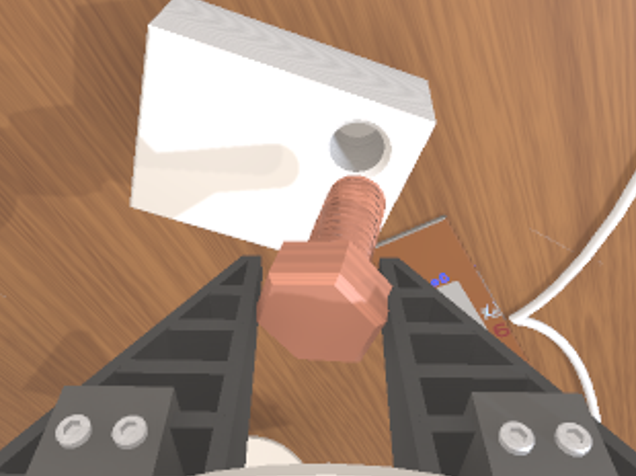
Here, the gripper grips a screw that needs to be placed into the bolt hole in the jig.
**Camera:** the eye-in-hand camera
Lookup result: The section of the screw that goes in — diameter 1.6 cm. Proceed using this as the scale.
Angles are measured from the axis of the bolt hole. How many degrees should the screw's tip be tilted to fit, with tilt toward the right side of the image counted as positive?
-10°
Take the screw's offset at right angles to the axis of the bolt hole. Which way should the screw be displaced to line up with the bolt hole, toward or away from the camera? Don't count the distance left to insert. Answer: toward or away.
toward
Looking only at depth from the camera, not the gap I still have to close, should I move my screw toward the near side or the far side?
Toward the near side.
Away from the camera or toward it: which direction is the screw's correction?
Toward the camera.
